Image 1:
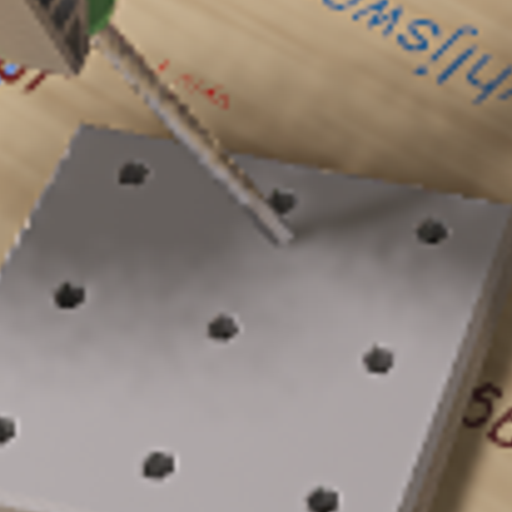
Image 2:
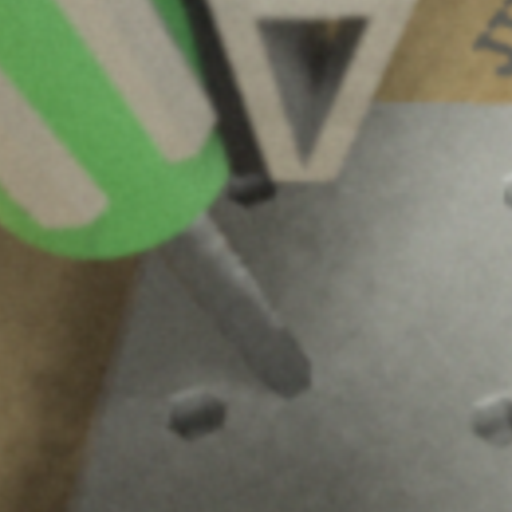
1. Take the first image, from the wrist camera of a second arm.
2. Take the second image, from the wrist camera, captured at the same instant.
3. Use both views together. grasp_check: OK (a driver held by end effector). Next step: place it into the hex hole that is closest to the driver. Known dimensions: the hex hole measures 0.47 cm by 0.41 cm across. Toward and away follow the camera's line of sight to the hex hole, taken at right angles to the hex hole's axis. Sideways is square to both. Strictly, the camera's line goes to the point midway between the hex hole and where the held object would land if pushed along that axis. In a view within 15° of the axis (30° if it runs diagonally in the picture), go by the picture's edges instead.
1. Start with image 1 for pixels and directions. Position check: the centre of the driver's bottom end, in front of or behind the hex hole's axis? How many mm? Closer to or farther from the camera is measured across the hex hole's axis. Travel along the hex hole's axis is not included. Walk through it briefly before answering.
Image 1: lower end at [282, 236], hex hole at [281, 201]
Image 2: lower end at [289, 377], hex hole at [196, 412]
Let g be the gap along the axis, d the offset away from image 1's camera, and s the offset to the right in image 1
s ≈ -1.1 mm
In image 1 it looks -5.2 mm out along the axis: 0.63 g + 0.77 d = -5.2
In image 2 it looks 7.5 mm across the axis (right is positive): -0.99 d - 0.12 s = 7.5
Solving: g = 0.8 mm, d = -7.4 mm
So: 7.4 mm in front
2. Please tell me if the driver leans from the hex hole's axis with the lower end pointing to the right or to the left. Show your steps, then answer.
Lower end at [282, 236]
30 mm back along its center line: [169, 108]
If it were straight, that would be at [248, 106]
The difference has a component of 77.2 px to the left
At about 7.31 px/mm, that's 77.2 / 7.31 = 10.6 mm
Its rear end leans asin(10.6 / 30) = 21° that way, so its lower end points to the right
So: Right
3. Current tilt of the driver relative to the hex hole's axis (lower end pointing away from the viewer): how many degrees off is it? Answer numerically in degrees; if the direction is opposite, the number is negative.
-11
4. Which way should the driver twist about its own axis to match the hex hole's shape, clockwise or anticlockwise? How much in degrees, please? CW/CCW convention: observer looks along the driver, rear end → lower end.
1 deg clockwise
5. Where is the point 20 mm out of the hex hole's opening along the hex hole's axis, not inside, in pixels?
[259, 115]
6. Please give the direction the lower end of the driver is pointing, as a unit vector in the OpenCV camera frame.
[0.43, 0.64, 0.63]
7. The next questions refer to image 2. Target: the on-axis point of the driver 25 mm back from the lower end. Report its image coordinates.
[219, 283]
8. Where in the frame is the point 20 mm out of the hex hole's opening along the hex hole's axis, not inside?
[136, 240]
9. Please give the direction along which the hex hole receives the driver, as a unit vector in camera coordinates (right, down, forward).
[-0.02, 0.63, 0.77]
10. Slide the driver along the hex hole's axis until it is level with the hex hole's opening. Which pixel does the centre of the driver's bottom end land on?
[291, 383]
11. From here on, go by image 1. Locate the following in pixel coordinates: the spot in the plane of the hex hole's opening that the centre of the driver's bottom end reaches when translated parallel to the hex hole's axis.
[283, 240]
